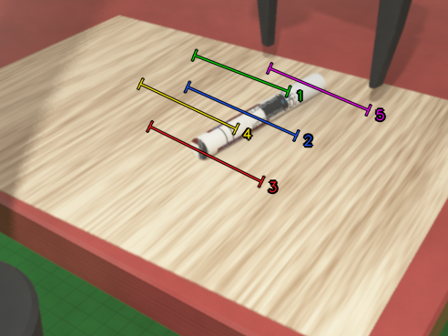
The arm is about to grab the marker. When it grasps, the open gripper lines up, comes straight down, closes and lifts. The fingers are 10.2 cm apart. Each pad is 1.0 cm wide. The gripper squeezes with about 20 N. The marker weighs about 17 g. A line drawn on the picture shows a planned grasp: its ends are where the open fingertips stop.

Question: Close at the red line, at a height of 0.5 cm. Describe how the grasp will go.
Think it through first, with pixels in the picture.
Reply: Open fingertips: (149, 126) and (261, 181)
Way in: clear.
The fingers overlap it by 1.1 cm from their tips.
Width at the pads: 1.5 cm
Once gripped, the pads press on it head-on.
Weight: about 17 g
Center of mass: (263, 112), 6.8 cm horizontally from the middle of where it's gripped
The pads can hold that.
Answer: It's held firmly, and lifts cleanly.
